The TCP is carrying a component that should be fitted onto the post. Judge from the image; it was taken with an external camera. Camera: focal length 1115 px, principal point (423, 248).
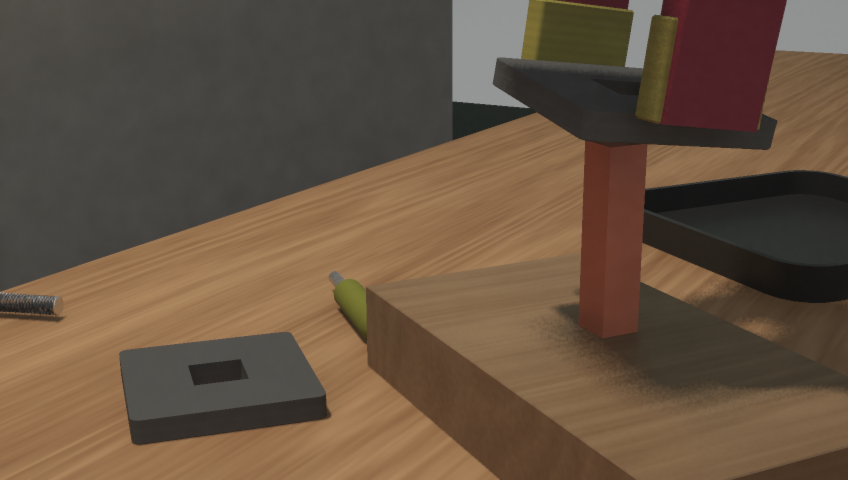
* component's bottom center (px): (625, 115)
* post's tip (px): (616, 141)
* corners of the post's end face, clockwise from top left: (585, 139), (621, 136), (647, 143), (610, 147)
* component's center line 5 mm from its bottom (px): (629, 93)
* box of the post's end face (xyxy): [585, 136, 647, 147]
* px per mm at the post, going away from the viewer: 0.8
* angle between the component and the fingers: 7 deg
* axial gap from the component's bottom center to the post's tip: 6.6 mm
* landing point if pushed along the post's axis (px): (623, 144)
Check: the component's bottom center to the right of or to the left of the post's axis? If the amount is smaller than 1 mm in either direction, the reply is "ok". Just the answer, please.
right
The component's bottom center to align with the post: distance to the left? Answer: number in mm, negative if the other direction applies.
1.8
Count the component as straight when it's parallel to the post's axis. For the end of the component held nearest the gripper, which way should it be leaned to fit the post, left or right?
left
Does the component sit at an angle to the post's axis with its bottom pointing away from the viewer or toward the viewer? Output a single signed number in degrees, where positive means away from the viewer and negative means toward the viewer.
2
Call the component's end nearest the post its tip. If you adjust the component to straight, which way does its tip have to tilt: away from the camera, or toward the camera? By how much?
Toward the camera, 2 degrees
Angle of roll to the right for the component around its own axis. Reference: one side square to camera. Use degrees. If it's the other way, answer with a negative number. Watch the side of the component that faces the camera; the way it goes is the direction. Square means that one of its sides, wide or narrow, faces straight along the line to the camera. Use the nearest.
32
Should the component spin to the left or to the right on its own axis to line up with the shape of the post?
right
